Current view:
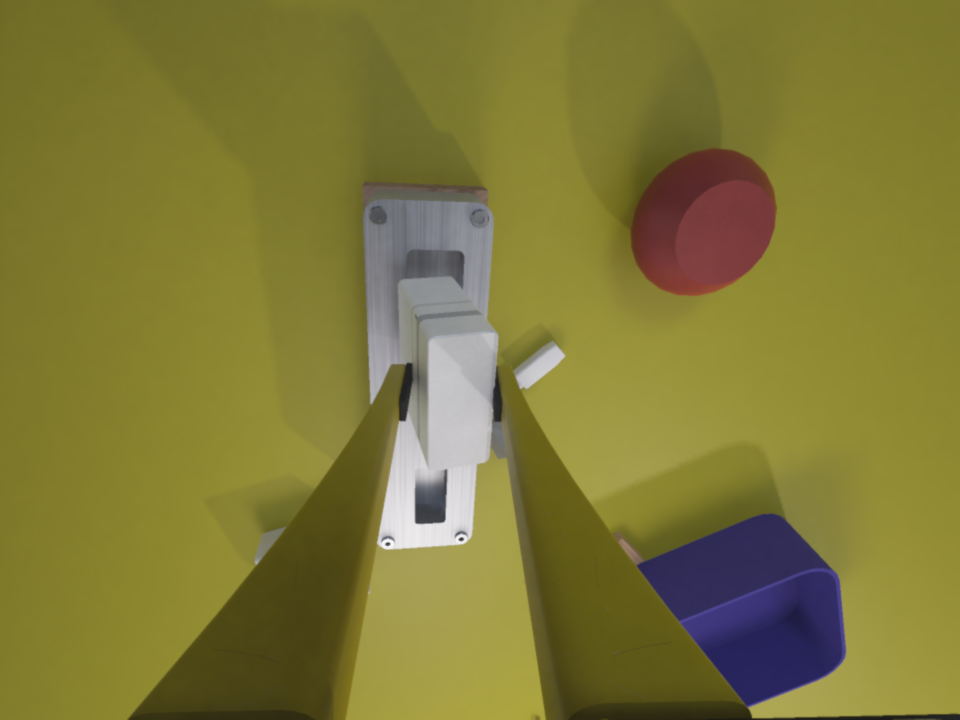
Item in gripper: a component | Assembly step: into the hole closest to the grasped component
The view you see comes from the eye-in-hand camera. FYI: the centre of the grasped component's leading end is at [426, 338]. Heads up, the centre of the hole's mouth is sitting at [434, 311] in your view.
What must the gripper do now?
Swing the component's rear end 9° to the left and 4° nearer to the camera, pivoting on its leading end. Shift the component 5 mm to the right and 5 mm nearer to the camera. Then guide it straight in.
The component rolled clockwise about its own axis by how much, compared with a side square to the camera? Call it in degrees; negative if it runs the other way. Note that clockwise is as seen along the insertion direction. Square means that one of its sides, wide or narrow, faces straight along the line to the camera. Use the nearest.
24
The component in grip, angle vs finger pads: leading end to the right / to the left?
left
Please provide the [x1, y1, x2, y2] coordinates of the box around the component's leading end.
[397, 275, 454, 395]
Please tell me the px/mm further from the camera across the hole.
2.4
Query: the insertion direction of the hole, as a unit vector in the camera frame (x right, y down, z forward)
[-0.14, -0.44, 0.89]
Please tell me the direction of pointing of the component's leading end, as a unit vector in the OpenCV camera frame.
[-0.31, -0.47, 0.83]
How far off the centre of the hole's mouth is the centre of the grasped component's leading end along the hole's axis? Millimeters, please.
13 mm
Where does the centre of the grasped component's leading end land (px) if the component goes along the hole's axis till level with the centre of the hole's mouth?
[425, 325]
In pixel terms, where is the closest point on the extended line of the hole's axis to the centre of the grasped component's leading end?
[436, 323]
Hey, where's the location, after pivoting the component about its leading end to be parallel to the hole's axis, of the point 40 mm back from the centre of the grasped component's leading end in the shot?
[433, 391]
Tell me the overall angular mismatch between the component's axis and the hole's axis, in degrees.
10°
